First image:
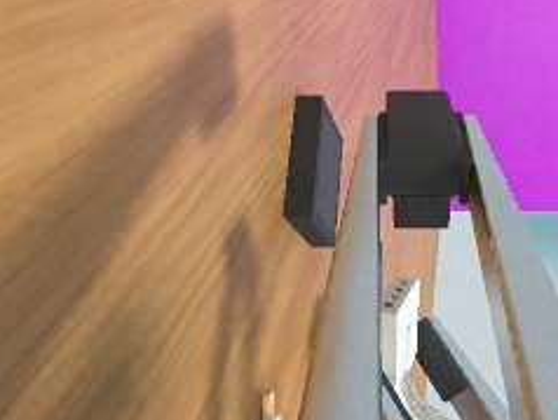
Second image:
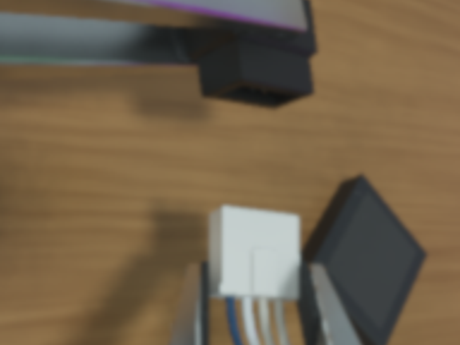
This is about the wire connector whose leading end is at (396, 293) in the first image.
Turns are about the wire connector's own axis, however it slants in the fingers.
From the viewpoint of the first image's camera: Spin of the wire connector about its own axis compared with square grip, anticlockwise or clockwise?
anticlockwise

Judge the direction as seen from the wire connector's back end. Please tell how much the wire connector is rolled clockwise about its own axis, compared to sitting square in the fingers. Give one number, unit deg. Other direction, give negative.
25

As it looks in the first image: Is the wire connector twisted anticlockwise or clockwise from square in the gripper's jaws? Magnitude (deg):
25° anticlockwise

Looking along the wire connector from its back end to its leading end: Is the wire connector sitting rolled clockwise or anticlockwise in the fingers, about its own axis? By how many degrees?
25° clockwise
